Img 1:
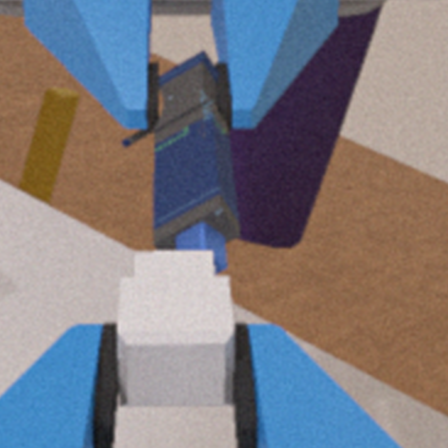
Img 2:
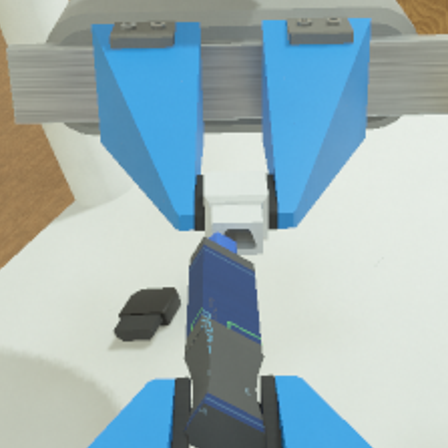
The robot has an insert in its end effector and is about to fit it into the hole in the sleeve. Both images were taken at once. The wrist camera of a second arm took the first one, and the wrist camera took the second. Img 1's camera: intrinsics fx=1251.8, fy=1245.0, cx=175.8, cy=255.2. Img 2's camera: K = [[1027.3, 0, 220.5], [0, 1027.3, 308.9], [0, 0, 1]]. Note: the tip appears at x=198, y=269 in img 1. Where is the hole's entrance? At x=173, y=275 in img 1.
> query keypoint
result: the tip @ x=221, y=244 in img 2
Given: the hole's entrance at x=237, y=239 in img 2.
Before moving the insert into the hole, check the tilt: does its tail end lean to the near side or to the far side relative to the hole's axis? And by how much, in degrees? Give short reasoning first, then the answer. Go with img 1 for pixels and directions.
Tip at x=198, y=269
50 mm back along its center line: x=190, y=117
If it were straight, that would be at x=189, y=132
The difference has a component of 15.0 px to the near side
At about 5.73 px/mm, that's 15.0 / 5.73 = 2.6 mm
Its tail end leans asin(2.6 / 50) = 3° that way, so its tip points to the far side
Answer: 3° to the near side
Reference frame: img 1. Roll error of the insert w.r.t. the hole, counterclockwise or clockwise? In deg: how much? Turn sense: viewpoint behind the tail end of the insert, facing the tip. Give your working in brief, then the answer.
Across its tip, its midline runs from x=175, y=281 to x=220, y=257
Matched to the hole, that would run from x=171, y=269 to x=224, y=269
So it's rolled about 32° clockwise
Answer: 32° clockwise
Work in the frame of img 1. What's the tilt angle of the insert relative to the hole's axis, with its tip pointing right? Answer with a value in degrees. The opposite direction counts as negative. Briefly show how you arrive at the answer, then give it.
Tip at x=198, y=269
50 mm back along its center line: x=190, y=117
If it were straight, that would be at x=189, y=132
The difference has a component of 1.2 px right
At about 6.11 px/mm, that's 1.2 / 6.11 = 0.2 mm
Its tail end leans asin(0.2 / 50) = 0° that way
Answer: 0
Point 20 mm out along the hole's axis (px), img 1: x=172, y=210
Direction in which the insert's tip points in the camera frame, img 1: [0.01, 0.49, -0.87]
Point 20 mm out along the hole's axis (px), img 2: x=240, y=287
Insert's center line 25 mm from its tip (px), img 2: x=222, y=300
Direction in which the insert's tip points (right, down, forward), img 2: [-0.01, -0.43, 0.90]
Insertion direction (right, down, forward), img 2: [-0.01, -0.48, 0.88]
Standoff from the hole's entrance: 1.9 mm
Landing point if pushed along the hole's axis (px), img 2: x=221, y=240
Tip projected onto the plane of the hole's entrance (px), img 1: x=198, y=276
